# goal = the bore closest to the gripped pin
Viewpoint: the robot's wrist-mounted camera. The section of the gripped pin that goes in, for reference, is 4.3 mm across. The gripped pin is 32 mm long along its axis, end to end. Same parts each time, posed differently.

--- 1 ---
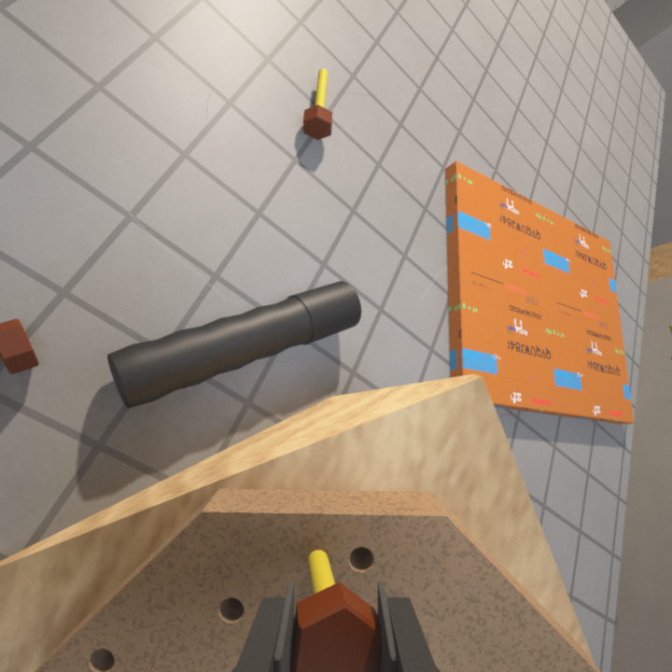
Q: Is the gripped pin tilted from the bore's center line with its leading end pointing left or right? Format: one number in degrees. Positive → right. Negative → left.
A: -7.8

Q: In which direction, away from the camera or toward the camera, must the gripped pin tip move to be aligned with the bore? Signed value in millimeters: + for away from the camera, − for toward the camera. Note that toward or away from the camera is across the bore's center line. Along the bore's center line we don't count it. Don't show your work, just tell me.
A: 0

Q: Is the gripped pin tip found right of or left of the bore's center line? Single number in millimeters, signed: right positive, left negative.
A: -9

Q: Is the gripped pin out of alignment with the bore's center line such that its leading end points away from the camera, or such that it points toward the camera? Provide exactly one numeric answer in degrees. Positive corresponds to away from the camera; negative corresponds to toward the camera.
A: 5.6

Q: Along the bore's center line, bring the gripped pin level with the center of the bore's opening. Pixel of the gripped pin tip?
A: [318, 559]

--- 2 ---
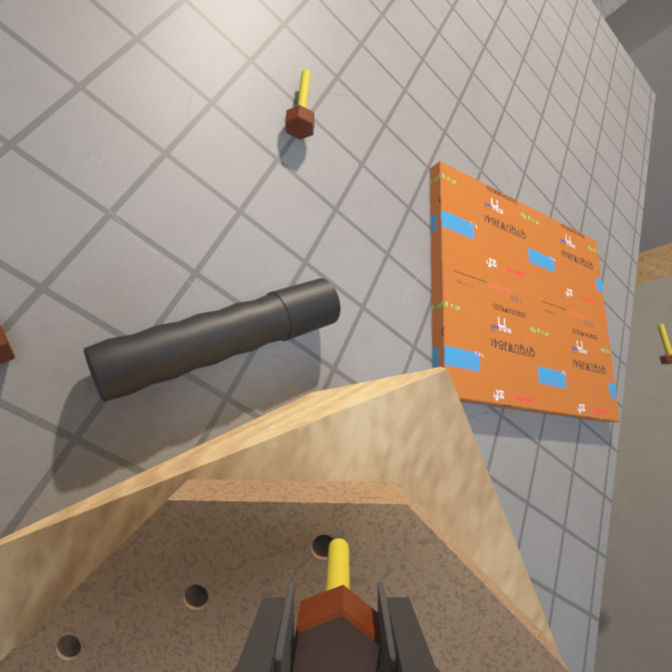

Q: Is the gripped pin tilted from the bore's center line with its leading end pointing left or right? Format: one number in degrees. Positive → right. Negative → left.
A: 1.2

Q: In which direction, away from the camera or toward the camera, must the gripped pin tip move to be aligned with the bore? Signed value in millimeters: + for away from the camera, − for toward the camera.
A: 1

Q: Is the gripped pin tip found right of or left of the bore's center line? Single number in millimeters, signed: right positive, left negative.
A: 3

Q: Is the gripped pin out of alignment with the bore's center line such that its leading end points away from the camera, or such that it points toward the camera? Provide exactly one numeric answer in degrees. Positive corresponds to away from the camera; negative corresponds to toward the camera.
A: -0.1

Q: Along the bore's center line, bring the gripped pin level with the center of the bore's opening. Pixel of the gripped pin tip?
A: [338, 544]

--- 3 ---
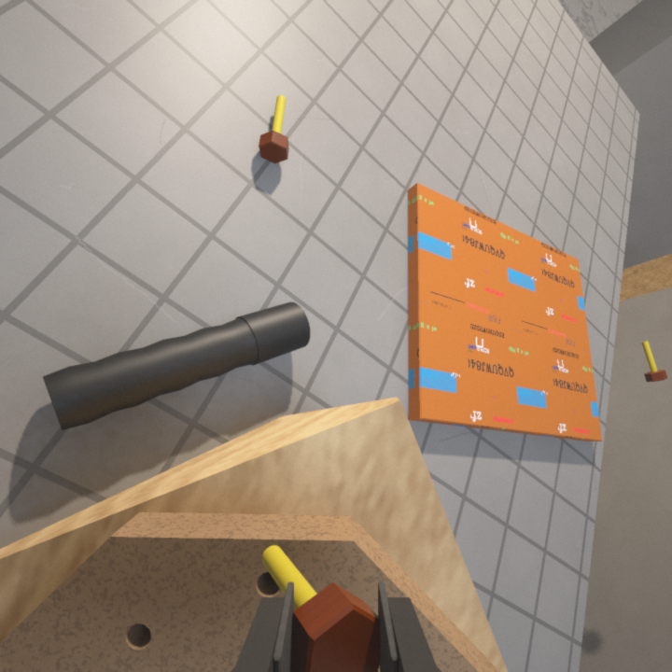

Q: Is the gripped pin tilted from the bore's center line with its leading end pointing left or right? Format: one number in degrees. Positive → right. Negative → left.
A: -26.8

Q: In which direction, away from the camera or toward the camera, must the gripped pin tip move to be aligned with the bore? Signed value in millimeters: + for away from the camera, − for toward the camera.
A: 8

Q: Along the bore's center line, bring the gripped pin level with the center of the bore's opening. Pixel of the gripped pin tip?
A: [274, 548]

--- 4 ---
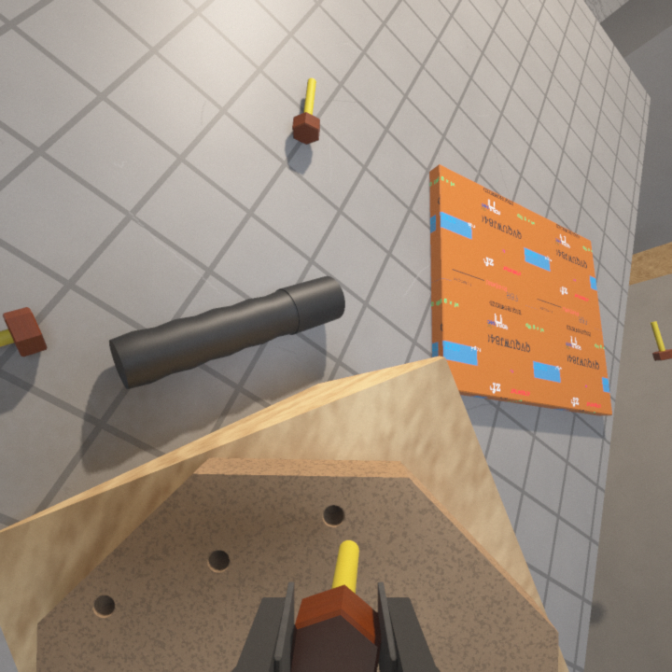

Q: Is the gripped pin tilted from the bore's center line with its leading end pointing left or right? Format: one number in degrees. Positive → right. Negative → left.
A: 5.6

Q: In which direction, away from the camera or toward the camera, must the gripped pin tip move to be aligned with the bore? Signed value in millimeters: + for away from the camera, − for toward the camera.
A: -2

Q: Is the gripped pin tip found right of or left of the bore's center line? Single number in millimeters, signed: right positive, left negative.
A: 3

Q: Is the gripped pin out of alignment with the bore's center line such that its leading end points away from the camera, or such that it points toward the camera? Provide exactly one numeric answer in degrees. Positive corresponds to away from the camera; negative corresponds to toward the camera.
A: 0.9

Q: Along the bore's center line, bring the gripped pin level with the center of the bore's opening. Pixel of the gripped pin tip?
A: [347, 525]

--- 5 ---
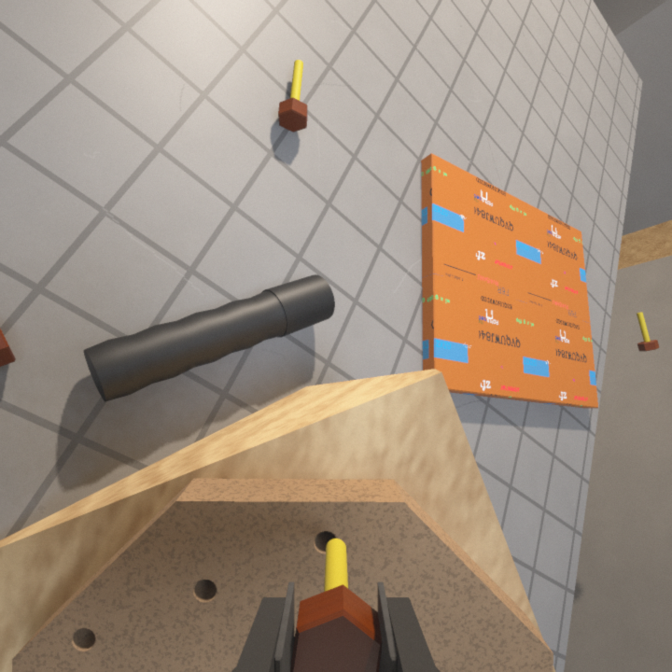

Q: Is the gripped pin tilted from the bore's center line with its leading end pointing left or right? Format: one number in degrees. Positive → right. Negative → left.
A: 1.8

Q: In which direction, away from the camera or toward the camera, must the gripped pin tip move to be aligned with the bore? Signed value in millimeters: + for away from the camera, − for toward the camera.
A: 3

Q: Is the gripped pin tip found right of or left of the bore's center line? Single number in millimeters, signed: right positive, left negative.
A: 2

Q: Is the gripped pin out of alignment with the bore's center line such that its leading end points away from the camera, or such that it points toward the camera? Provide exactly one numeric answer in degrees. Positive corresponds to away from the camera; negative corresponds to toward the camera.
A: 2.8

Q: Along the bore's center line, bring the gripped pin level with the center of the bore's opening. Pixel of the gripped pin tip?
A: [334, 530]

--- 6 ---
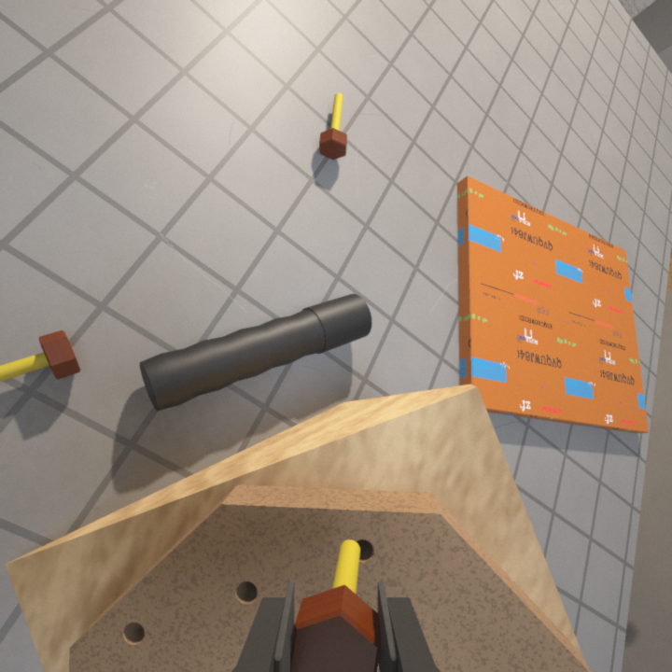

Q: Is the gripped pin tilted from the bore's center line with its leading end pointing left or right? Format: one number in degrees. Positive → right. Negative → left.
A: 3.2

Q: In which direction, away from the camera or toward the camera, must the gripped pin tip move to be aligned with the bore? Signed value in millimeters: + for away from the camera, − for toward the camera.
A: 5

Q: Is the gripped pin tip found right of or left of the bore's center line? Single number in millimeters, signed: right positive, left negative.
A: -3

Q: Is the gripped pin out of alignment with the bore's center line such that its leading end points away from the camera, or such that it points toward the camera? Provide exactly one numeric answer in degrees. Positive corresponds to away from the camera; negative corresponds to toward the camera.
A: 0.2

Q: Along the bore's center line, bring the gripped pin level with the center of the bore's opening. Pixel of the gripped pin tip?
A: [350, 527]

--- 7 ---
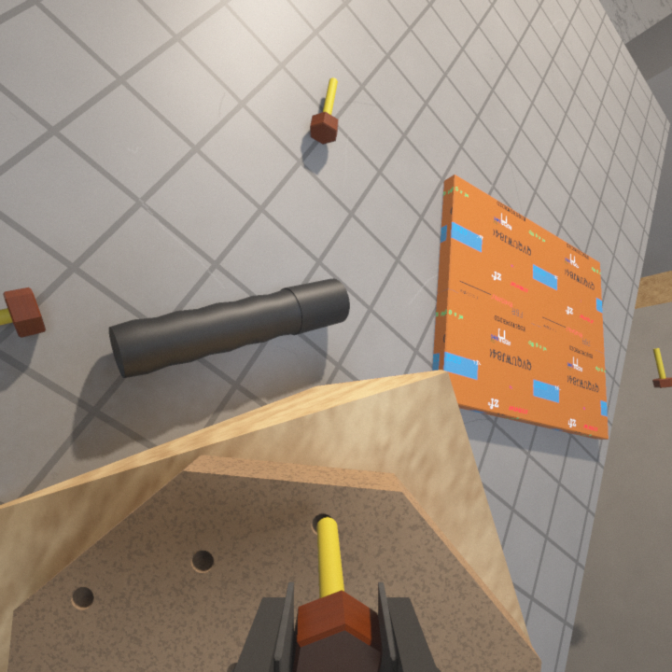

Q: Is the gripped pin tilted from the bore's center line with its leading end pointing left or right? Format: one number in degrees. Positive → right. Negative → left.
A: -4.5

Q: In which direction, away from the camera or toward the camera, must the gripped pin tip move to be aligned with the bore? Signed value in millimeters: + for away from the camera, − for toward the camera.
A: 4

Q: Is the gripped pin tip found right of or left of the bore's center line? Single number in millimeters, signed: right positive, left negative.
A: 1

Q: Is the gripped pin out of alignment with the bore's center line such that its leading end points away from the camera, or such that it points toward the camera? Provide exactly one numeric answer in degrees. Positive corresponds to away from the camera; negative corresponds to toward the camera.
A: -11.0

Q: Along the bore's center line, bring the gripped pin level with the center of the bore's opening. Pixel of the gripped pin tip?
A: [328, 506]

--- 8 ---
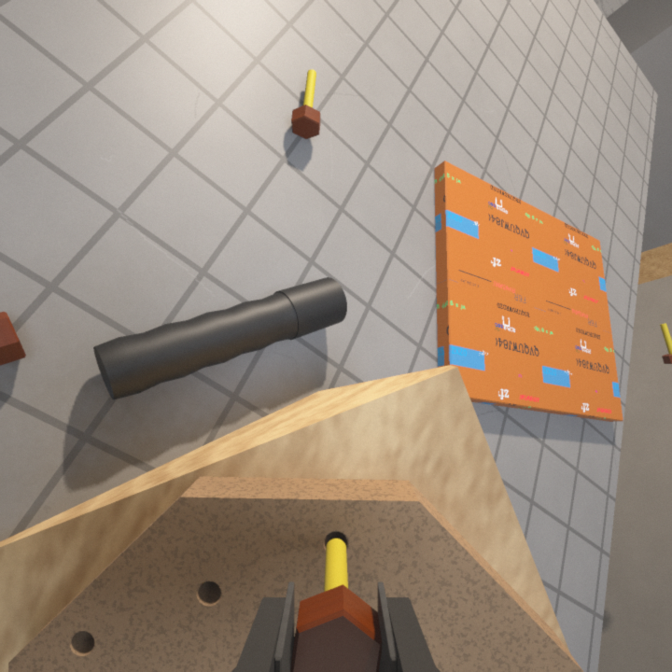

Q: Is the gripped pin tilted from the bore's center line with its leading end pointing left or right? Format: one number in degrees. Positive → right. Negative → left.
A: 0.0

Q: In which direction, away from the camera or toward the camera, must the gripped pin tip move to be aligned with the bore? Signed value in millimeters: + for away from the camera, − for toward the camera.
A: 0

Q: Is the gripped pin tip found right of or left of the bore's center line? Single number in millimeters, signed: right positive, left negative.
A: 0

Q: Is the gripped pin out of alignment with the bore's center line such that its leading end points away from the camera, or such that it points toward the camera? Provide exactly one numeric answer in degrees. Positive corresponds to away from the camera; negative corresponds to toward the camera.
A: 0.0

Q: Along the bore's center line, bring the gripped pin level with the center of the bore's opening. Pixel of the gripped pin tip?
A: [336, 543]
